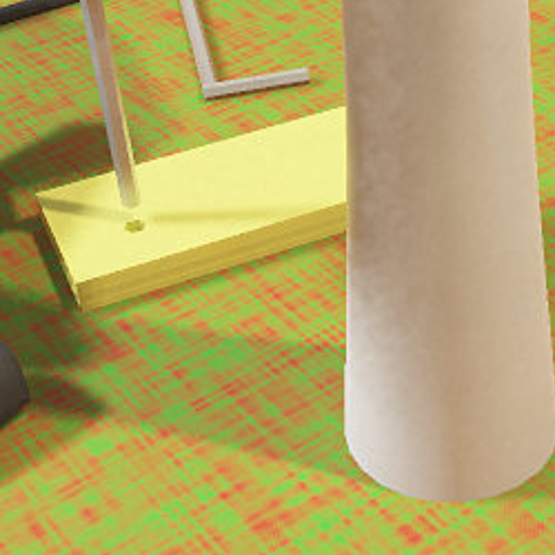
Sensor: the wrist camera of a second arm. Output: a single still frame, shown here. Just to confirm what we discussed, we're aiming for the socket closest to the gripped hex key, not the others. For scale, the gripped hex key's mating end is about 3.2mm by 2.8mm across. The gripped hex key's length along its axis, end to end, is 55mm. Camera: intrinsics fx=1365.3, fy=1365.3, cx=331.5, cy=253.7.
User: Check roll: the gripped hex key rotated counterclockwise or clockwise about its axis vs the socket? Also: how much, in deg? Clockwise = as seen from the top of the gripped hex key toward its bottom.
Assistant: Unclear from this view: probably between 39.0° clockwise and 8.0° counterclockwise. I'd look again from closer, or from another side.
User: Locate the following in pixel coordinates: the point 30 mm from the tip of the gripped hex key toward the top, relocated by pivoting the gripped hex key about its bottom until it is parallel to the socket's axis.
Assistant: (97, 35)
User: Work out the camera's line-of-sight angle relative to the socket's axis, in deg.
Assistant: 56.1°
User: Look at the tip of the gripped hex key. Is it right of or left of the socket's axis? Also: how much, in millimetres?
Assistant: Right, 0.2 mm
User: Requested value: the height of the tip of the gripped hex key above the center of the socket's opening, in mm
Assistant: 3.0 mm
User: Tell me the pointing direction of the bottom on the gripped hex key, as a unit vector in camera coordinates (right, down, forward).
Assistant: [0.08, 0.80, 0.59]
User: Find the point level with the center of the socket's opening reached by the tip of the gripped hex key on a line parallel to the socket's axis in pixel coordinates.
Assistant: (135, 219)
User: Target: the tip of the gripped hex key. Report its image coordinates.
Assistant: (132, 203)
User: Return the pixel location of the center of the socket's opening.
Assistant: (135, 226)
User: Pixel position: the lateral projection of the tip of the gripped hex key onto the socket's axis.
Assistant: (131, 210)
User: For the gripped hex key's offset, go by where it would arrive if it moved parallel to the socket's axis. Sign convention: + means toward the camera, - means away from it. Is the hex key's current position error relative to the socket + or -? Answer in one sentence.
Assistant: The error is -.
